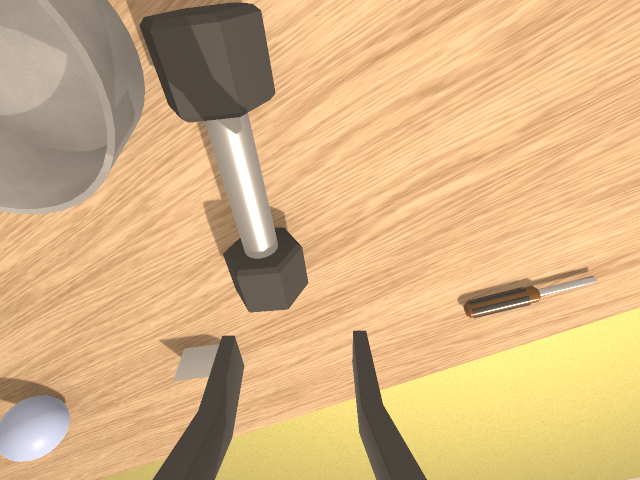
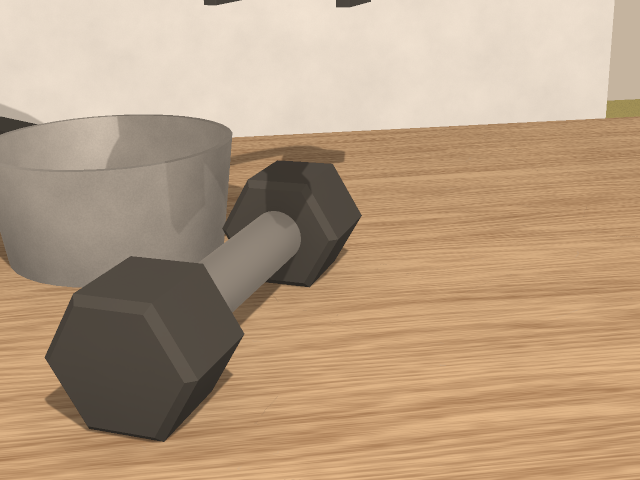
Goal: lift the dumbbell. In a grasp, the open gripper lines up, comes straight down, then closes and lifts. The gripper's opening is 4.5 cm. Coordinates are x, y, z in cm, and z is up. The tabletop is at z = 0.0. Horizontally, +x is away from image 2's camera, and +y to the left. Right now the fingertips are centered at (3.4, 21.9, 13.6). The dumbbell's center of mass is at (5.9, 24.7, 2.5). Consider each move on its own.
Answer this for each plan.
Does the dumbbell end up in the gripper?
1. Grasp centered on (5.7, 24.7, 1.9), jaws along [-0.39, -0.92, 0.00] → Yes
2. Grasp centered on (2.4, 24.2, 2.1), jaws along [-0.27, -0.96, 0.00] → No
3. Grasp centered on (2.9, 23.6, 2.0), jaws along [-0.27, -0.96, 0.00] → No
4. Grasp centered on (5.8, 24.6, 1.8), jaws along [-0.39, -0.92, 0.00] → Yes
